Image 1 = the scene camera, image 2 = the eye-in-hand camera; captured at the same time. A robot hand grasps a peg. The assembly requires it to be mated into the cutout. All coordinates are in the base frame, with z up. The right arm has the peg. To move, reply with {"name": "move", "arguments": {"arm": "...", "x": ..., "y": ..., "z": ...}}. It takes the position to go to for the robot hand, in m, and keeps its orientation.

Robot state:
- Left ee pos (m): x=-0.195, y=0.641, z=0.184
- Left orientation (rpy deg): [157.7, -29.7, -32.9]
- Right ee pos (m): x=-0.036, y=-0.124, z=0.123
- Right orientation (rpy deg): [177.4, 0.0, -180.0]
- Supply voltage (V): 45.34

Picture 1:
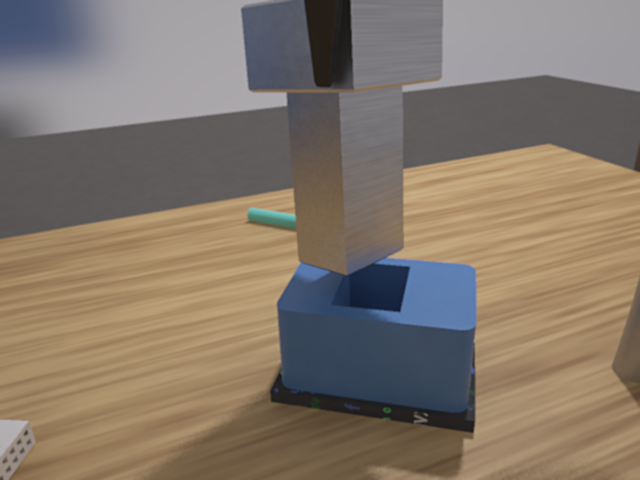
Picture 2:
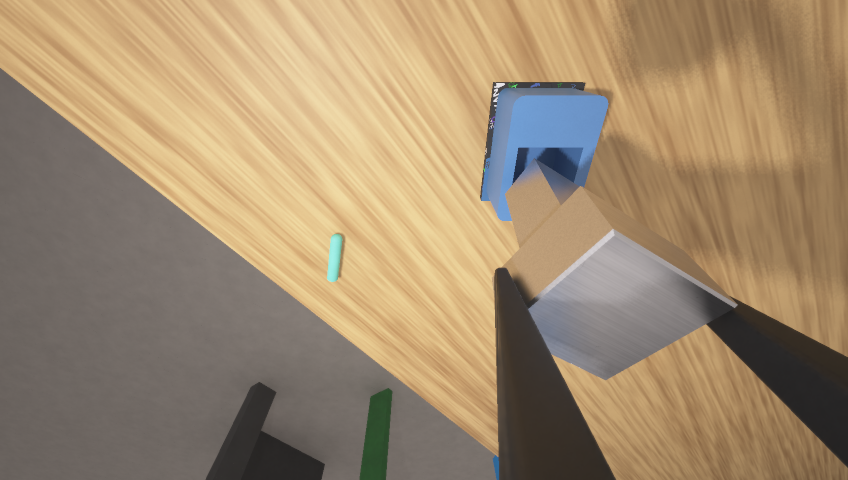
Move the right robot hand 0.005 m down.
{"name": "move", "arguments": {"arm": "right", "x": -0.036, "y": -0.124, "z": 0.118}}

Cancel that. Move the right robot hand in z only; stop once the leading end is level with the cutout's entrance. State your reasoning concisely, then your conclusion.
Now at x=-0.036, y=-0.124, z=0.123
Move by x=0.000, y=0.000, z=-0.010
x: -0.036 + 0.000 = -0.036
y: -0.124 + 0.000 = -0.124
z: 0.123 - 0.010 = 0.113
Answer: {"name": "move", "arguments": {"arm": "right", "x": -0.036, "y": -0.124, "z": 0.113}}
